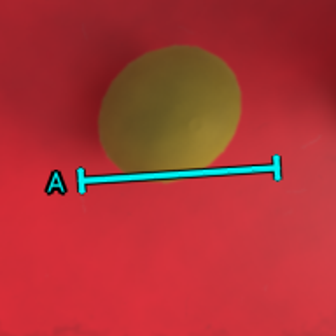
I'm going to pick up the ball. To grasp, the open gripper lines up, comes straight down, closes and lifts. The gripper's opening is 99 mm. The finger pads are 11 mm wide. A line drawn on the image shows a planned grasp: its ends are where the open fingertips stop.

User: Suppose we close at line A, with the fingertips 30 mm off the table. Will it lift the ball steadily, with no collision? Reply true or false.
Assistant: false
